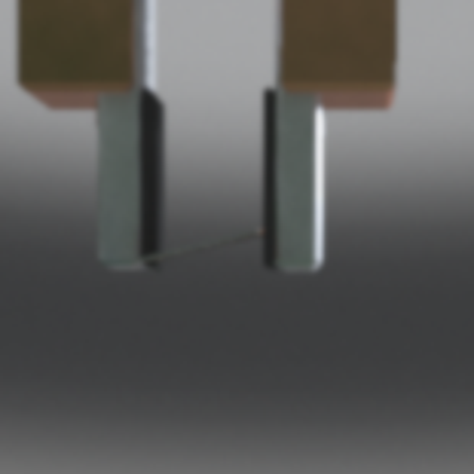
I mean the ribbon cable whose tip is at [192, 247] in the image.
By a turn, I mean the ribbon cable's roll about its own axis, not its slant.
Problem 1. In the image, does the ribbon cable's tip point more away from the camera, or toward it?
toward
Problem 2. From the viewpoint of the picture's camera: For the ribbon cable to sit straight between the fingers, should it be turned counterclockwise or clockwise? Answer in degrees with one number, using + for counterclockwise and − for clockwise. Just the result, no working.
-14
